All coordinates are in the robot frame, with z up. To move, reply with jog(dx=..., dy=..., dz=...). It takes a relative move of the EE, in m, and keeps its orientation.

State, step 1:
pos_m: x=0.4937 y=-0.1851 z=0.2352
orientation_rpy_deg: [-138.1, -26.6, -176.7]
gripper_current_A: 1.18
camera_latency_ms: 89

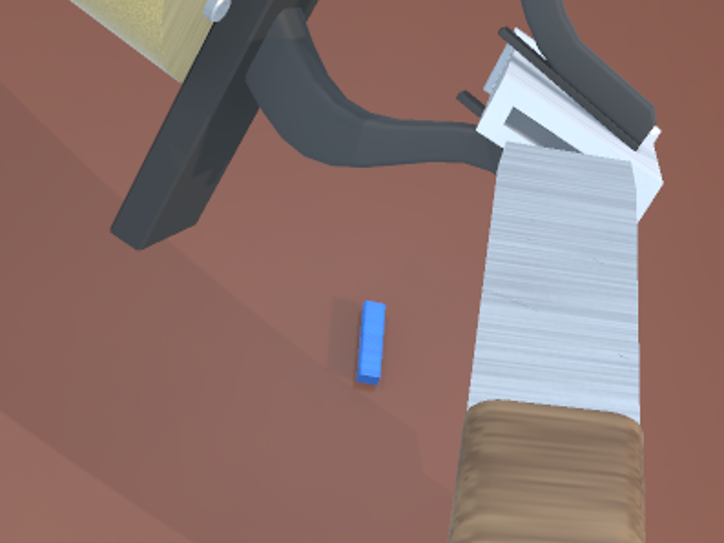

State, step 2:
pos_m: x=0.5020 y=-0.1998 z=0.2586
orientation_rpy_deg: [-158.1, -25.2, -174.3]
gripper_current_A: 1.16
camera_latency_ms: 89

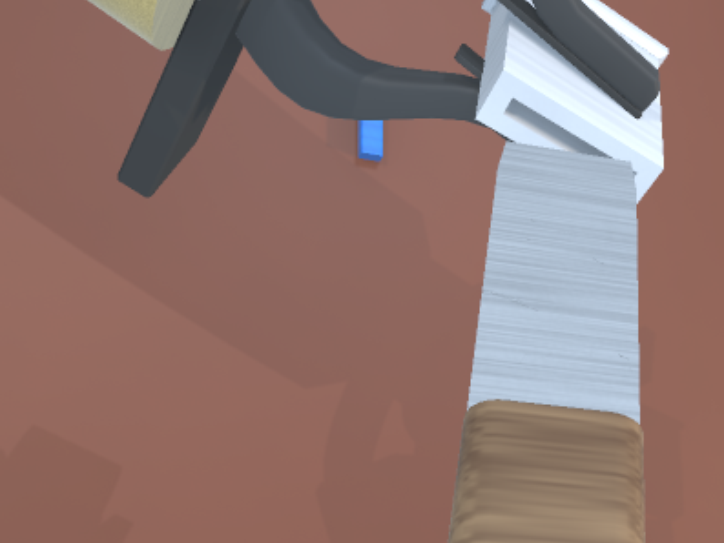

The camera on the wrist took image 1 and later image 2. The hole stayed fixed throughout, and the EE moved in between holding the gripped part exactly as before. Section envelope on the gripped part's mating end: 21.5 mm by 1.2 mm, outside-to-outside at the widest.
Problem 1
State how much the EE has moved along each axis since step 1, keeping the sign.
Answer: x=0.0083 y=-0.0147 z=0.0234
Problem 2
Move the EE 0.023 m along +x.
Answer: jog(dx=0.0230, dy=0.0000, dz=0.0000)
